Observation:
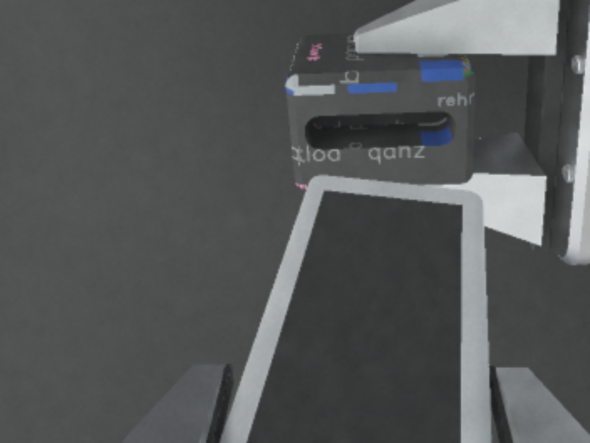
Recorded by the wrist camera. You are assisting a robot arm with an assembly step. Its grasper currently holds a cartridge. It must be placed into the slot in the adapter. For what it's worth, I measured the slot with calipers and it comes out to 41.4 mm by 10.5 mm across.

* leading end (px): x=393, y=198
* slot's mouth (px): x=380, y=130
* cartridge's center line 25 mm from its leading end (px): x=380, y=288
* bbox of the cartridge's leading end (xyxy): [308, 175, 482, 220]
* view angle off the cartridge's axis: 44 degrees
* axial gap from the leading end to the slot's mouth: 26.5 mm
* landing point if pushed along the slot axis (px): x=388, y=141
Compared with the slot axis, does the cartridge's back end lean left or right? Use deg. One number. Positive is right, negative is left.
-10
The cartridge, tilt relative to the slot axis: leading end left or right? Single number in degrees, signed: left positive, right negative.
-10
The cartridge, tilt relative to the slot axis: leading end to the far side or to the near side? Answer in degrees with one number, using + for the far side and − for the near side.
-8
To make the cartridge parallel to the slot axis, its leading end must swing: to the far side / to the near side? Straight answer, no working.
far side
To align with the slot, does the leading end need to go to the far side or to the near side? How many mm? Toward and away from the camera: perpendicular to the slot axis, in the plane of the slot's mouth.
3.4 mm to the near side
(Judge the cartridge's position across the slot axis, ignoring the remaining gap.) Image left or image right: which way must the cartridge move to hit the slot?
Image left
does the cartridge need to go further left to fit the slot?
yes
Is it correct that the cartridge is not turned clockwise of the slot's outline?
No
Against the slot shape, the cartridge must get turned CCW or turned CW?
CCW
